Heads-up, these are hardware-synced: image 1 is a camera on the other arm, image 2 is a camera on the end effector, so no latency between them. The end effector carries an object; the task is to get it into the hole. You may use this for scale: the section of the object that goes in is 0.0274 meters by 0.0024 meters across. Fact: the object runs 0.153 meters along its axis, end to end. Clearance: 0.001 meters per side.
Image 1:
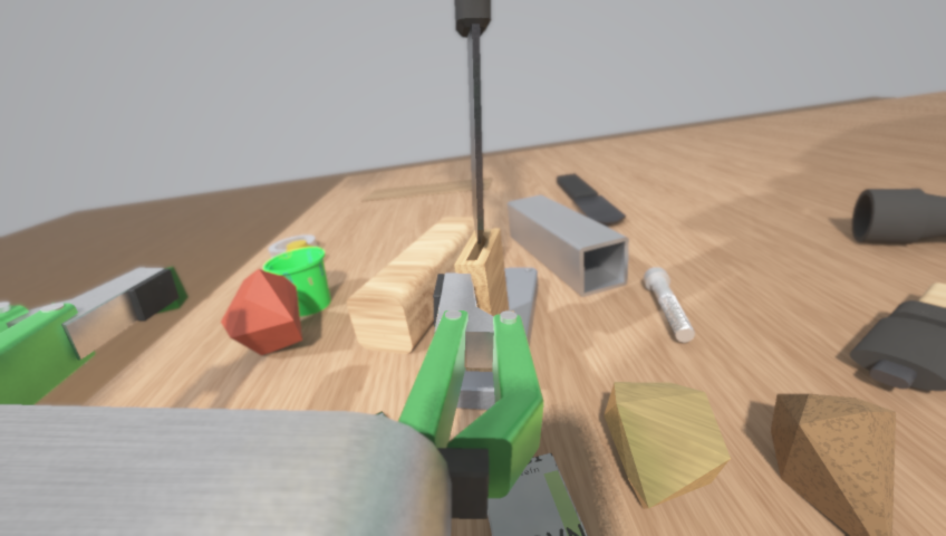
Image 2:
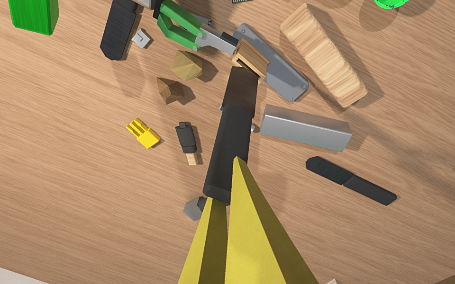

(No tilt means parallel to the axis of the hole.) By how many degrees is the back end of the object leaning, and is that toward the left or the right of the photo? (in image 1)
6.0°, toward the right.
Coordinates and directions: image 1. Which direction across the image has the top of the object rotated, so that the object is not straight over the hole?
Right
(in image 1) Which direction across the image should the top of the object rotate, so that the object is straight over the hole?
Left
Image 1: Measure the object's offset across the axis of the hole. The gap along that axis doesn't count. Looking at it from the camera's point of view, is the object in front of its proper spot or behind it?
front
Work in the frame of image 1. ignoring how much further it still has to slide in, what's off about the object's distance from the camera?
it's too close
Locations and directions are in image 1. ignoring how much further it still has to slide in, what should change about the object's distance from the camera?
make it farther
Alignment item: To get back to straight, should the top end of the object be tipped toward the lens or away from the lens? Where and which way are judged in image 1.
The top end should be tipped 3.6° toward the lens.
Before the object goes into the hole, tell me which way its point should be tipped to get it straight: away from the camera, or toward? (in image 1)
Away
